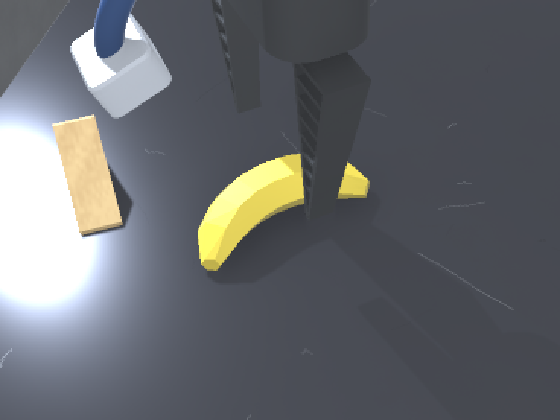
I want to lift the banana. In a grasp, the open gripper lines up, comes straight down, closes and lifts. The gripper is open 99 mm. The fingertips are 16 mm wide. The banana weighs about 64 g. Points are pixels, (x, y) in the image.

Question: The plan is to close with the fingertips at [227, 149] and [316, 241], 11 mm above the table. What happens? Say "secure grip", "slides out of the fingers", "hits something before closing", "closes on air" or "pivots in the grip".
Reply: secure grip
